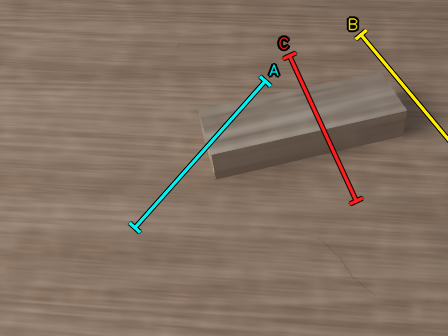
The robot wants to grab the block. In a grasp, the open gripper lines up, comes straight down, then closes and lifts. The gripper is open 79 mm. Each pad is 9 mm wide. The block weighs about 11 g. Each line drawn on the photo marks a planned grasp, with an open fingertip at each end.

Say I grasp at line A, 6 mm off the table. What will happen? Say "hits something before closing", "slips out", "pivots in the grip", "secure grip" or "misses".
slips out
